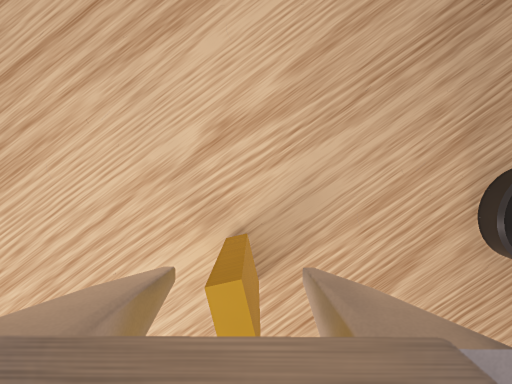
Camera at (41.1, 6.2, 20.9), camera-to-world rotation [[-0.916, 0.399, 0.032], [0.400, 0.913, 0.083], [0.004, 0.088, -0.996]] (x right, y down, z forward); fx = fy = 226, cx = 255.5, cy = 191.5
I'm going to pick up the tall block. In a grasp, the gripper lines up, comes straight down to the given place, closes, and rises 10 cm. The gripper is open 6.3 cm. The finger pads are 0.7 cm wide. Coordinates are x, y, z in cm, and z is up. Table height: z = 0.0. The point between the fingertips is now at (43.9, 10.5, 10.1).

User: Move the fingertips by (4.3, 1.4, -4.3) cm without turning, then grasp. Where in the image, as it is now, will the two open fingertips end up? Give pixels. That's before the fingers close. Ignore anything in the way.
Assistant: (150, 287) and (240, 288)

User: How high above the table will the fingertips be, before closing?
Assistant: 5.7 cm

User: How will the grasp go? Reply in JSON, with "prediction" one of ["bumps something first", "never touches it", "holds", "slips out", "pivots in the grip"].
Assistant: {"prediction": "bumps something first"}

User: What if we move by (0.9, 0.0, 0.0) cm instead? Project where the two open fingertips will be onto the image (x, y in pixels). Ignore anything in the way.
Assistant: (158, 281) and (285, 281)

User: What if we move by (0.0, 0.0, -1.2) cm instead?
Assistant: (183, 263) and (297, 264)

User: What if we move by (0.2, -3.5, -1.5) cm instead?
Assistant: (154, 207) and (269, 208)

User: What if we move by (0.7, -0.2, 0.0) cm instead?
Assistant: (161, 275) and (288, 276)
